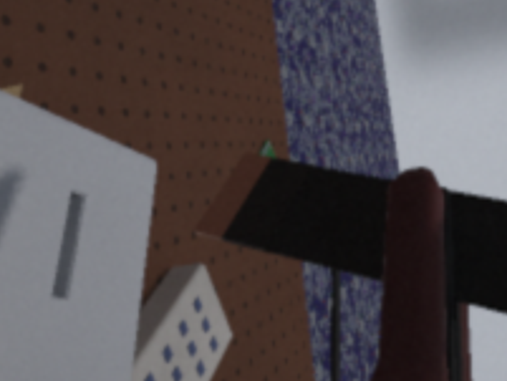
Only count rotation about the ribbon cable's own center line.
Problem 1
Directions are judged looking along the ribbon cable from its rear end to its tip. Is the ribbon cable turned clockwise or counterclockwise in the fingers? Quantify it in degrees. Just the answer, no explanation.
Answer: clockwise, 1°
